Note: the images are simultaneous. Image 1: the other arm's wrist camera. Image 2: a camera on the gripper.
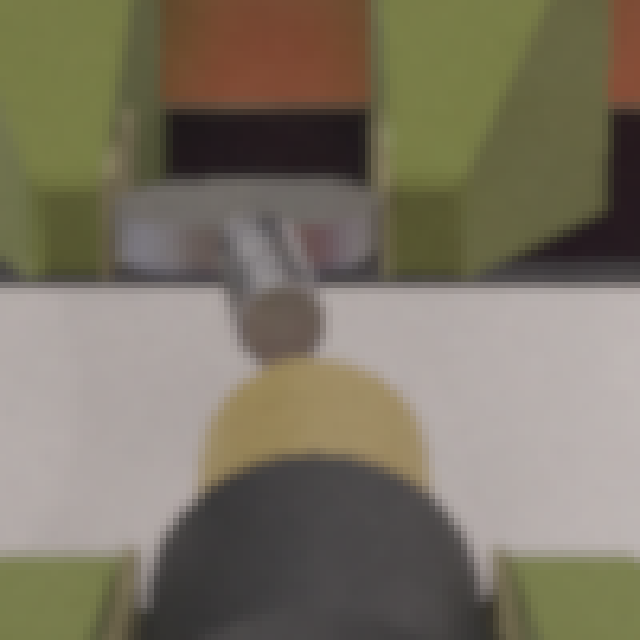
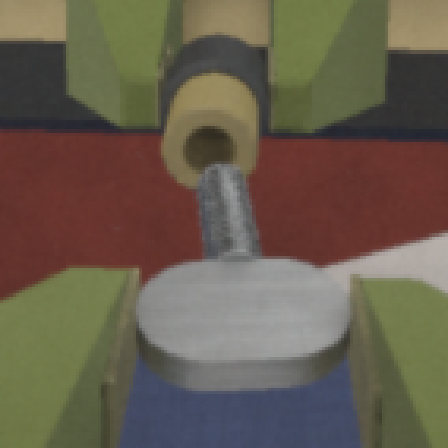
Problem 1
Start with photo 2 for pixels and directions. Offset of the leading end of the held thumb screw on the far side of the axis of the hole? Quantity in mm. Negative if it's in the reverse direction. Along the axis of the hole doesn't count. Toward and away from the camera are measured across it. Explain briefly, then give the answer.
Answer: Photo 2: tip at (221, 184), hole at (209, 151)
Photo 1: tip at (282, 326), hole at (314, 459)
Let g be the gap along the axis, d the offset away from photo 2's camera, and s the offset to the right in photo 2
s ≈ 1.6 mm
In photo 2 it looks 3.1 mm out along the axis: 0.4 g + 0.91 d - 0.02 s = 3.1
In photo 1 it looks 6.8 mm out along the axis: 0.47 g - 0.88 d - 0.07 s = 6.8
Solving: g = 11.6 mm, d = -1.7 mm
Answer: -1.7
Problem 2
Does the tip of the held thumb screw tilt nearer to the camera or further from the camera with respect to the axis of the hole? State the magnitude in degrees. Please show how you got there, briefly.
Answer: If it were straight, the held thumb screw would be seen about 26° from end-on
It's seen about 32° from end-on
Its back end leans 32 - 26 = 6° further from the camera, so its tip points nearer to the camera
Answer: nearer, 6°
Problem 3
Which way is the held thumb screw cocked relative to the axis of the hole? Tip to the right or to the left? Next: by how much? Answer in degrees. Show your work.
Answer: Tip at (221, 184)
20 mm back along its center line: (243, 321)
If it were straight, that would be at (211, 298)
The difference has a component of 34.2 px to the right
At about 12.81 px/mm, that's 34.2 / 12.81 = 2.7 mm
Its back end leans asin(2.7 / 20) = 8° that way, so its tip points to the left
Answer: left, 8°
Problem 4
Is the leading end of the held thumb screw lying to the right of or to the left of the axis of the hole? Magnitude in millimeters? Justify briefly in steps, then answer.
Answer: Tip at (221, 184), hole at (209, 151)
Gap along the axis ≈ 11.4 mm
Pushed straight in, it lands at (225, 138)
Its miss has a component of 14.0 px to the right
Scale that way ≈ 8.99 px/mm
Offset = 14.0 / 8.99 = 1.6 mm
Answer: right, 1.6 mm
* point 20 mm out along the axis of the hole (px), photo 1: (314, 288)
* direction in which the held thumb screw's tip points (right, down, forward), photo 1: [0.13, 0.13, -0.98]
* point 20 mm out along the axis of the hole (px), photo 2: (198, 241)
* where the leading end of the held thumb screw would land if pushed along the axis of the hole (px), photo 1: (278, 429)
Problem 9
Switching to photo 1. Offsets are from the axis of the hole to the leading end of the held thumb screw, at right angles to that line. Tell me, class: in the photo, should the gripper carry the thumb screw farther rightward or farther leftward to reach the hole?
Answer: It should carry it farther rightward.
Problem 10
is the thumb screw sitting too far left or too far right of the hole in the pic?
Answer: too far left
